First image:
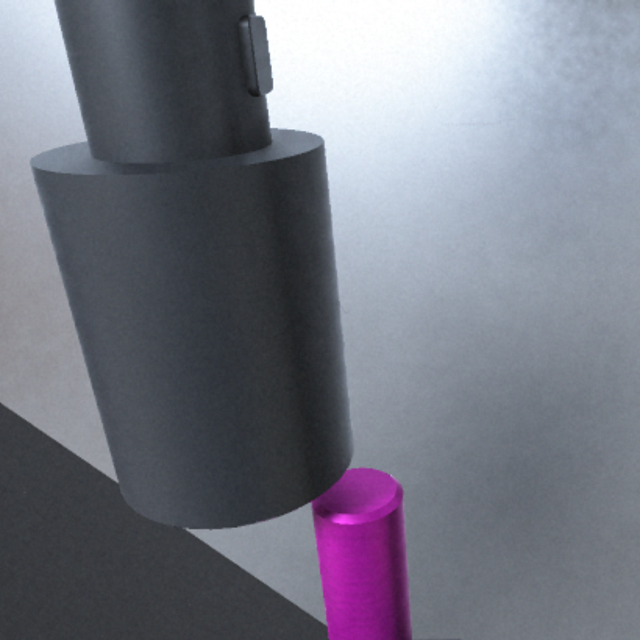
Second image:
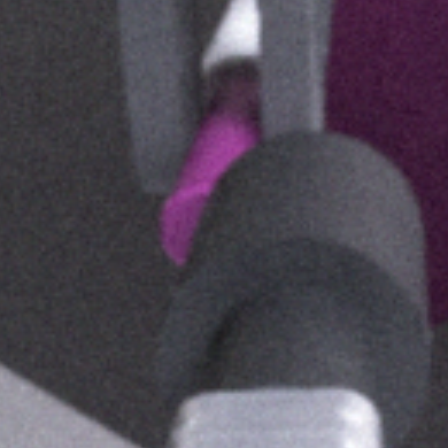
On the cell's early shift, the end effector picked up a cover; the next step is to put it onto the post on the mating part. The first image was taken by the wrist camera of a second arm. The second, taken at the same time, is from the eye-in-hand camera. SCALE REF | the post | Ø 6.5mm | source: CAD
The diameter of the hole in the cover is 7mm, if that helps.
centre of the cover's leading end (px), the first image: (241, 461)
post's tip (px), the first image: (356, 490)
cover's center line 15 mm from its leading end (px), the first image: (202, 246)
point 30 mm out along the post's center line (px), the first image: (309, 9)
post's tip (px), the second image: (204, 231)
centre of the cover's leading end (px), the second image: (310, 237)
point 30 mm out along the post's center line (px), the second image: (140, 430)
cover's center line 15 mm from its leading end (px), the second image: (298, 325)
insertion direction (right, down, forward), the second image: [0.00, -0.22, 0.98]
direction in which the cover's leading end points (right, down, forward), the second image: [0.00, -0.22, 0.98]
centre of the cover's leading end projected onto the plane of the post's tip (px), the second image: (312, 222)
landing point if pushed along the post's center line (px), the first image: (247, 495)
